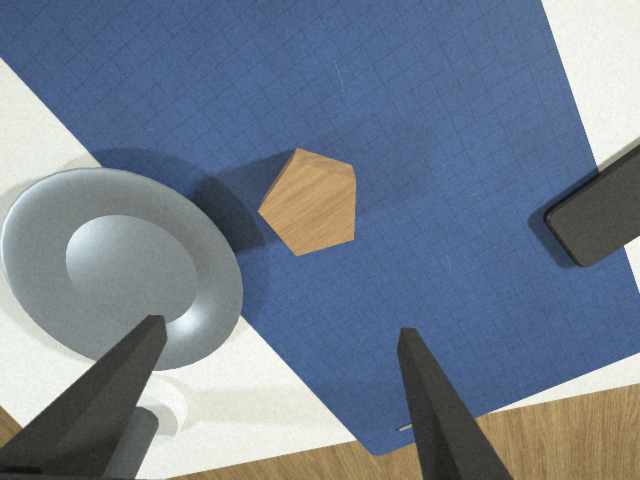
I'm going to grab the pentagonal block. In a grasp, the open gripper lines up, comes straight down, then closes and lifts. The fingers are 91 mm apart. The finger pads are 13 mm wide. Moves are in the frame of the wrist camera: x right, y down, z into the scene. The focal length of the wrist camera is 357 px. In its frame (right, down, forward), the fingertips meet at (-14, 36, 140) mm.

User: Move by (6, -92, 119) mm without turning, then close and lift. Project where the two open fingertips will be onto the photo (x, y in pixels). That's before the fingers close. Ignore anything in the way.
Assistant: (245, 159) and (371, 166)

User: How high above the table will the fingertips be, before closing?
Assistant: 20 mm

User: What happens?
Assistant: It's held firmly, and lifts cleanly.
